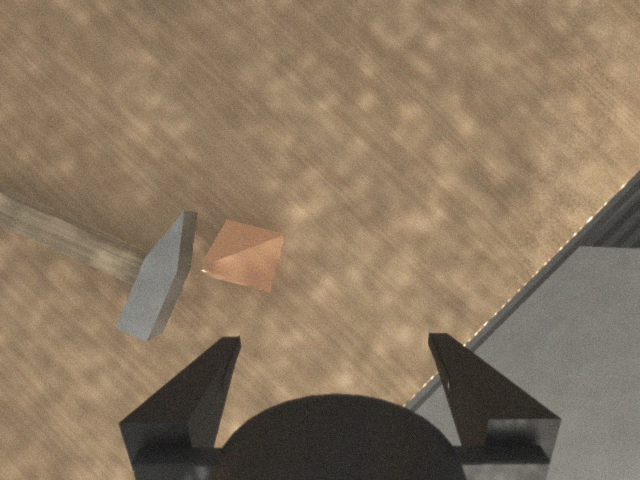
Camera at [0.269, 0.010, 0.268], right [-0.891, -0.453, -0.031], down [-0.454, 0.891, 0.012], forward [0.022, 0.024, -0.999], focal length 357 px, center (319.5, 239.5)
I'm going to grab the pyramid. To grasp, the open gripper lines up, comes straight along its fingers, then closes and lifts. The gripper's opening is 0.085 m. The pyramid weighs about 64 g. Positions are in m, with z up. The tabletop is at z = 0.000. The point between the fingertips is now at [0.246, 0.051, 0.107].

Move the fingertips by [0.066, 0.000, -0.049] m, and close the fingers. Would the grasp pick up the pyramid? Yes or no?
Yes
